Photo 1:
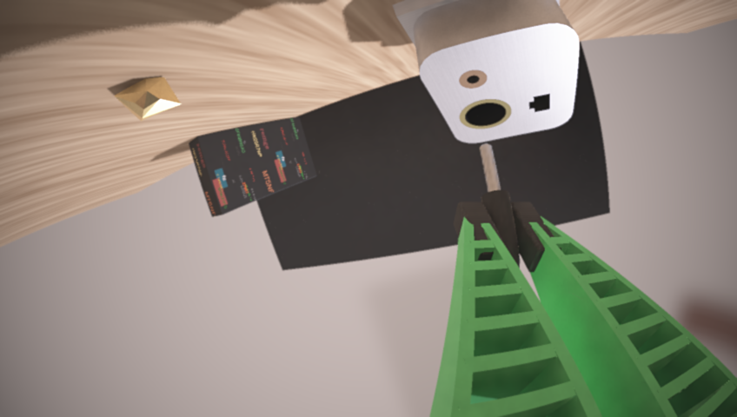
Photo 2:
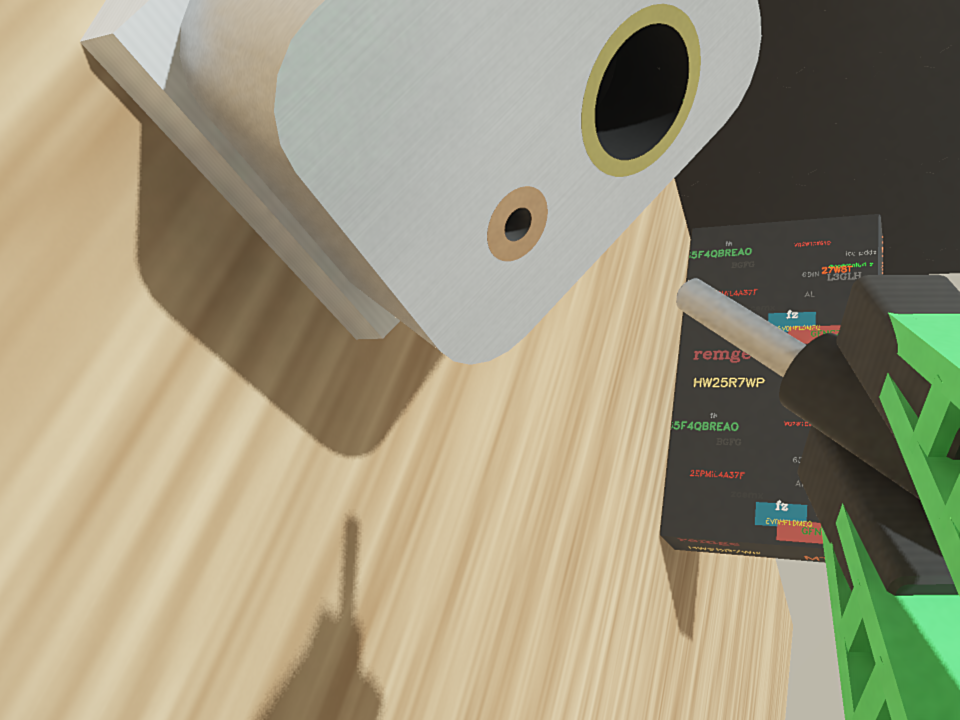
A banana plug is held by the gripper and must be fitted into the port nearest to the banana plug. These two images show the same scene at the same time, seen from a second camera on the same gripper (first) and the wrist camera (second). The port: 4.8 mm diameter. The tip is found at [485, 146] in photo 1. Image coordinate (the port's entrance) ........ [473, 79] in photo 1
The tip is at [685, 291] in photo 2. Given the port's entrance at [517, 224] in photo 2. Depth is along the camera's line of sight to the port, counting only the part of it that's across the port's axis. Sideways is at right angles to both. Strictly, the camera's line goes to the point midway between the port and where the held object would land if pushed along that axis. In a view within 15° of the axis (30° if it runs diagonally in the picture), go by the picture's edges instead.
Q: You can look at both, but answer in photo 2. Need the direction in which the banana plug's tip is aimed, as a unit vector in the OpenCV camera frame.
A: [-0.55, -0.50, 0.67]
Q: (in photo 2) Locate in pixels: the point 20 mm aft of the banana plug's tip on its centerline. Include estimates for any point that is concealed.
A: [826, 381]
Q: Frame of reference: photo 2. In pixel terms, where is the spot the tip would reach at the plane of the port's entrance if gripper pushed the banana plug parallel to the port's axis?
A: [537, 212]
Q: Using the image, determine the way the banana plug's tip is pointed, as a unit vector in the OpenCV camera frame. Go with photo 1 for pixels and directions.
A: [0.00, -0.93, 0.38]
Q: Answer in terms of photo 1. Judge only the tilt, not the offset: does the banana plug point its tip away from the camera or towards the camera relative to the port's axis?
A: away
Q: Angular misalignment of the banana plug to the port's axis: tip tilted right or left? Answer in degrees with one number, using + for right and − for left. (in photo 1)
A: -2
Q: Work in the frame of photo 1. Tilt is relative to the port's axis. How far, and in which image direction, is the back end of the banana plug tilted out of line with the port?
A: 2° to the right
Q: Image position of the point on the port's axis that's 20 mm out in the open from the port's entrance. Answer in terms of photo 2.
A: [628, 285]
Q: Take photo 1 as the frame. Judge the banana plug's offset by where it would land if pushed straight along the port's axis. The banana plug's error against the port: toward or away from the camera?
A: Away
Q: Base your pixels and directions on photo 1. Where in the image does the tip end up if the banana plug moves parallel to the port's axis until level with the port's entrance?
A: [472, 85]
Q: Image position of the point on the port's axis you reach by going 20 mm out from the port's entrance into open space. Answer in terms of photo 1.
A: [483, 125]
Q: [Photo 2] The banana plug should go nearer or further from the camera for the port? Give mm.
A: Nearer, 2 mm.
